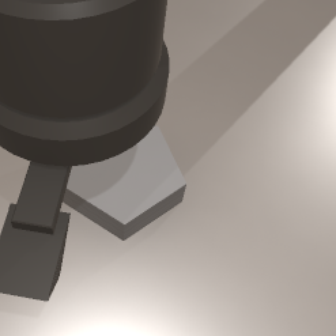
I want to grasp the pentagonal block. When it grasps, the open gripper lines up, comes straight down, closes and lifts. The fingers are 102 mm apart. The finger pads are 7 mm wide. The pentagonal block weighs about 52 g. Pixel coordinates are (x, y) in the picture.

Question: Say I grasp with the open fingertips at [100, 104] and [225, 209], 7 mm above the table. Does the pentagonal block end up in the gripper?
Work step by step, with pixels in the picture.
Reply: Way in: clear.
The fingers overlap it by 12 mm from their tips.
They meet a corner or a slope.
That's too steep for friction to hold.
Answer: No.
